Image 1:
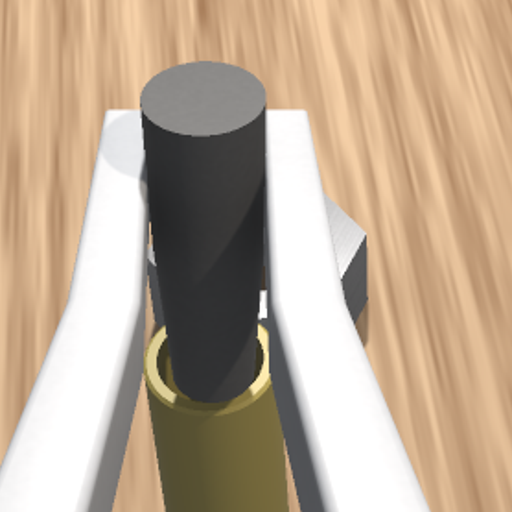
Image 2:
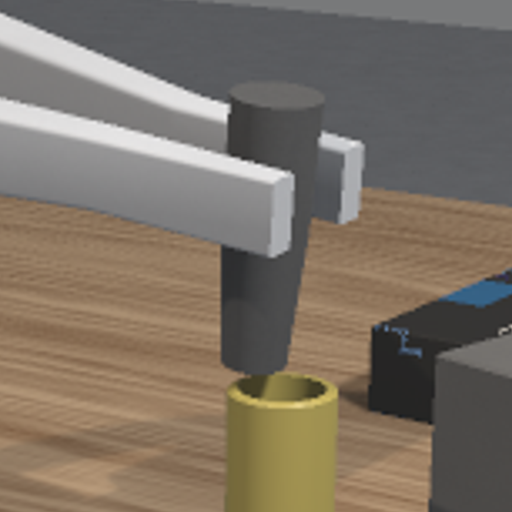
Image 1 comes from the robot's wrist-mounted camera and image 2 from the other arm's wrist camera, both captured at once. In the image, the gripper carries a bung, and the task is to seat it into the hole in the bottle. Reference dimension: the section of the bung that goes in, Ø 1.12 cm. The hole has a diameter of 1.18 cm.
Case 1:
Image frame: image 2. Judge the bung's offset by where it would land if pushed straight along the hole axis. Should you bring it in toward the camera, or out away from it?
In toward the camera
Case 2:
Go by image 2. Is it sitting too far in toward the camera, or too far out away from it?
Too far out away from it
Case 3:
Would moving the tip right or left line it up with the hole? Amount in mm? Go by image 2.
Right, 4 mm
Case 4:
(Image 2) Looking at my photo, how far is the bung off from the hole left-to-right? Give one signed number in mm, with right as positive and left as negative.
-4 mm
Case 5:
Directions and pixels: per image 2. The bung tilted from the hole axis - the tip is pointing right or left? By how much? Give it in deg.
Left, 4°
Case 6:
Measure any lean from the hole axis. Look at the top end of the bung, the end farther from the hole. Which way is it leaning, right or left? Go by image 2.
Right
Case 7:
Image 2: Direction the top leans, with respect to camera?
Toward the camera.
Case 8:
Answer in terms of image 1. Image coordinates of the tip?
(213, 372)
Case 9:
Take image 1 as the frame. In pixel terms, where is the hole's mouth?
(210, 358)
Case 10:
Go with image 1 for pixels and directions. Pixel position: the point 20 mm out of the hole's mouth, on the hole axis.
(195, 231)
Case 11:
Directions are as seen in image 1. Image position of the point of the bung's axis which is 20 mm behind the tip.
(208, 227)
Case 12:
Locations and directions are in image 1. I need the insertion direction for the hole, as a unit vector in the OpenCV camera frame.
[0.07, 0.76, 0.65]
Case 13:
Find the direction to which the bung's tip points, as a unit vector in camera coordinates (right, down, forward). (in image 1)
[0.03, 0.82, 0.57]
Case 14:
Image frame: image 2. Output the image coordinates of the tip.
(253, 362)
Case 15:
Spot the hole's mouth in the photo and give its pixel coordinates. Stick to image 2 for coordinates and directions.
(282, 388)
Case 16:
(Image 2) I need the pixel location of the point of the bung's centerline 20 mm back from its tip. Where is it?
(266, 217)
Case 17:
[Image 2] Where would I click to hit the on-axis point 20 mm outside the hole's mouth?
(285, 238)
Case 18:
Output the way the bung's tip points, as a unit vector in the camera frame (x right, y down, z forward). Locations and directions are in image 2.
[-0.06, 0.87, 0.49]
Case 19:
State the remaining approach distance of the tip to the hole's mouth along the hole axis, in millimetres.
3 mm
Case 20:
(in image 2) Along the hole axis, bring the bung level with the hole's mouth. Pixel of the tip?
(253, 383)
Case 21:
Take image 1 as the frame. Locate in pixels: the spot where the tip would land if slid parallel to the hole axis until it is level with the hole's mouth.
(215, 389)
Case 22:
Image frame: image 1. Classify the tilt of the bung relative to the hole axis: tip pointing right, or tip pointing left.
Left
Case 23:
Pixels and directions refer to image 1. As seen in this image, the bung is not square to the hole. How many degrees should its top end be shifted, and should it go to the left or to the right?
3 degrees, to the left
